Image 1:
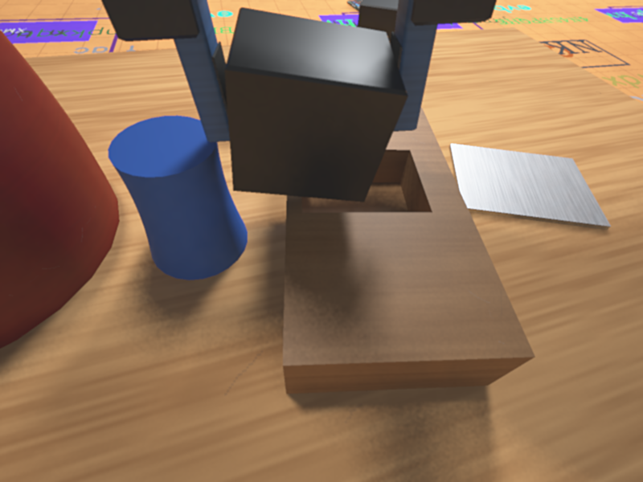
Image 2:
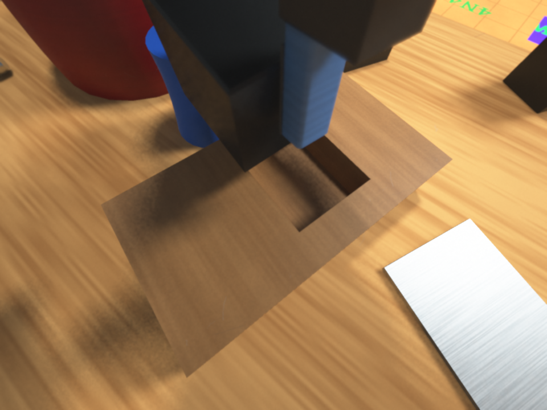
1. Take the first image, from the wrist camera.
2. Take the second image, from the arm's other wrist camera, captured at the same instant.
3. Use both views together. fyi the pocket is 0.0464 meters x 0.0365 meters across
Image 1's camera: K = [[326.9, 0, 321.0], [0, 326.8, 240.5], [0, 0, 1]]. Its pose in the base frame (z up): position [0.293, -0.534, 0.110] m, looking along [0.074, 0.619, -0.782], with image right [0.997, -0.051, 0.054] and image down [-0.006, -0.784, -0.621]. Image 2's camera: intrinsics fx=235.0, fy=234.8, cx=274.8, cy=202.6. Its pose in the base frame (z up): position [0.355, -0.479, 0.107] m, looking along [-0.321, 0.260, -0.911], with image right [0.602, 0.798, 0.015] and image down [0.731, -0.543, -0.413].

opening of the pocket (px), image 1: (361, 177)
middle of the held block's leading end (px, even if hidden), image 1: (300, 164)
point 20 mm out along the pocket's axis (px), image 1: (370, 132)
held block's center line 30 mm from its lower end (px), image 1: (313, 79)
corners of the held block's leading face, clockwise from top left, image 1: (244, 130), (352, 142), (361, 201), (235, 191)
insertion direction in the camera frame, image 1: [-0.05, 0.62, 0.78]
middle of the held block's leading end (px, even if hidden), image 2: (248, 112)
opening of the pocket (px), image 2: (297, 162)
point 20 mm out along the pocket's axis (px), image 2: (303, 127)
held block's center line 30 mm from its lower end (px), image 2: (239, 37)
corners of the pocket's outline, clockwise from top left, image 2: (228, 146), (296, 108), (370, 179), (299, 232)
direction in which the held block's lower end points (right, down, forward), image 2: [-0.04, 0.29, 0.96]
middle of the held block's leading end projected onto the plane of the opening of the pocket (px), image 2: (250, 132)
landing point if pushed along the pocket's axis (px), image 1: (300, 189)
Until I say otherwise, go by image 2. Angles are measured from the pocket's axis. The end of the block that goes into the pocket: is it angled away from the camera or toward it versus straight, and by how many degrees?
Away from the camera, 7°
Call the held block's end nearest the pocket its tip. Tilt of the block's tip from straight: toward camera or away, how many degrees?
Away, 7°
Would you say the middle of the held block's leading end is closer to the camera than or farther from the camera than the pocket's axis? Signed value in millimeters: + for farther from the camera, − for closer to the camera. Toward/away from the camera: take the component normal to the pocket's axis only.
15
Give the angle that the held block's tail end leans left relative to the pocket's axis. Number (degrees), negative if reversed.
-1
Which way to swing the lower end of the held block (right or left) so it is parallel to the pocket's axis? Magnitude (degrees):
right, 1°
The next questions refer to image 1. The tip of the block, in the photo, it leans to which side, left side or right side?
left
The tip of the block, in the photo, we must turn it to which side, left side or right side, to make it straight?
right
